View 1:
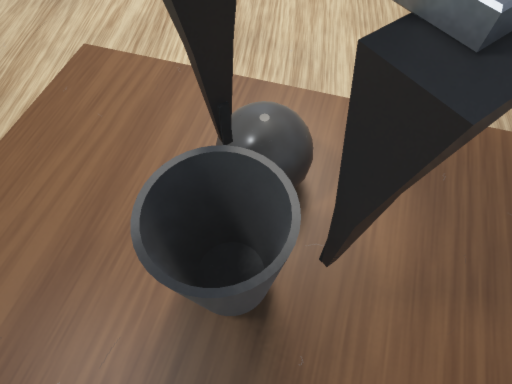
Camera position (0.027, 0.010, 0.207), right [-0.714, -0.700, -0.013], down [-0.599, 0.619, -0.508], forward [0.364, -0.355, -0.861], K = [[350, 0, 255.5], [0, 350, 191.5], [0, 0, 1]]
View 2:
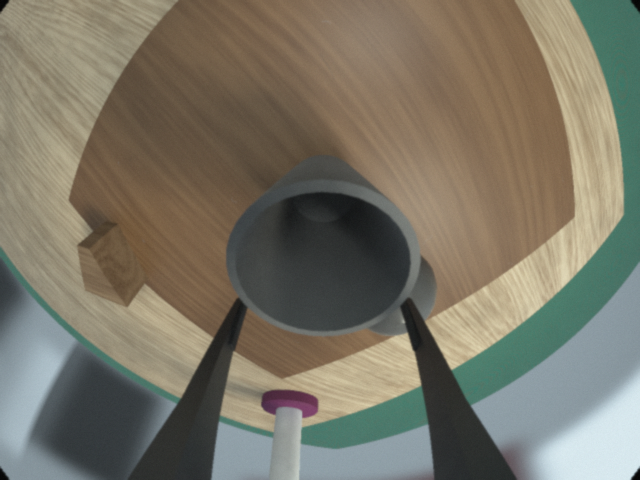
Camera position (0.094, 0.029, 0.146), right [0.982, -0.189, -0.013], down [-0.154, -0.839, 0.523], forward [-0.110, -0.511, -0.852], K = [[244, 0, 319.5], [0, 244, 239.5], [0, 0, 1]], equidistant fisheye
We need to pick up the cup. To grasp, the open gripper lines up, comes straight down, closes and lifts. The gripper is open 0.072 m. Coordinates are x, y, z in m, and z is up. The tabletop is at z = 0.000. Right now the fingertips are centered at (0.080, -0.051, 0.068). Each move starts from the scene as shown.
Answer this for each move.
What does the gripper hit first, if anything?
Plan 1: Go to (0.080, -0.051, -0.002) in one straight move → The ball
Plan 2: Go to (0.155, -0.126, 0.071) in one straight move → Nothing
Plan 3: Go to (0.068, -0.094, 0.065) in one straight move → Nothing
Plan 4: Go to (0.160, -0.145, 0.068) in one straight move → Nothing
